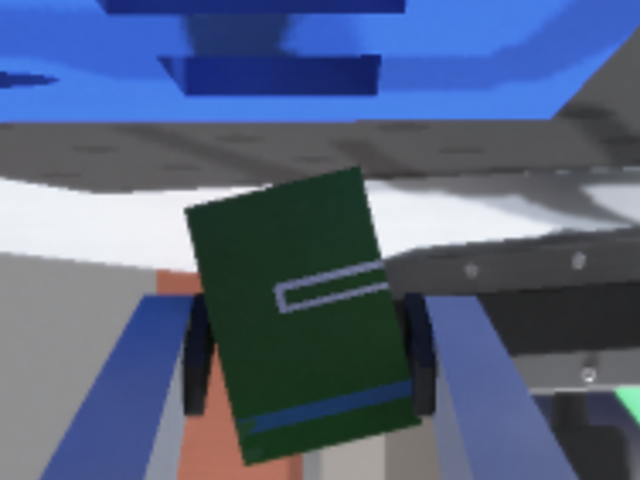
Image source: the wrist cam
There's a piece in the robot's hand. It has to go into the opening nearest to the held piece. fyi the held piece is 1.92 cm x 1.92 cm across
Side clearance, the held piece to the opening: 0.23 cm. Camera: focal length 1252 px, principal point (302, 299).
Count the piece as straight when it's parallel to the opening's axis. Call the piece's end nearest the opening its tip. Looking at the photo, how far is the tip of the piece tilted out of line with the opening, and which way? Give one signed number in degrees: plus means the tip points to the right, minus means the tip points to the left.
-14°
